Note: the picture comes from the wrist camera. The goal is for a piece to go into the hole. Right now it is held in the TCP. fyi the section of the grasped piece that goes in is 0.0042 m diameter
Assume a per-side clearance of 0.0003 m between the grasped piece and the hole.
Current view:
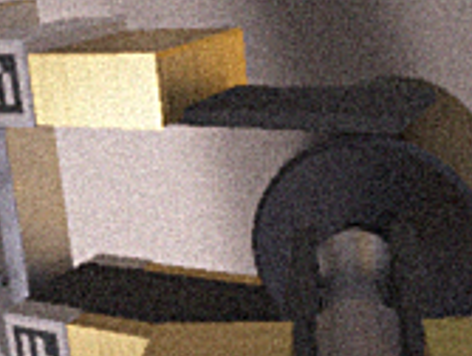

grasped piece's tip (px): [352, 237]
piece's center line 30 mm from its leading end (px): [357, 321]
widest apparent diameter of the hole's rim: 29 px
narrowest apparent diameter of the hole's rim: 26 px
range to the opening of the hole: 14.3 cm
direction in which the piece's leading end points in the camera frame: [0.12, -0.26, 0.96]
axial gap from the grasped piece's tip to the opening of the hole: 0.4 mm
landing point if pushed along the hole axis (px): [353, 236]

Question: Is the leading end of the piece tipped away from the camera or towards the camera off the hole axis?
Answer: away

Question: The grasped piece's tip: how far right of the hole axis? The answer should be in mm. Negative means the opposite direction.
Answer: 0.0

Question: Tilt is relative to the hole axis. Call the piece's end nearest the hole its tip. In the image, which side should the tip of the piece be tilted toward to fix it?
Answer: Right

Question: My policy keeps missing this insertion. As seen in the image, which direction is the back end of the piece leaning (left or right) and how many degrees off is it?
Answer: Right, 8.4 degrees
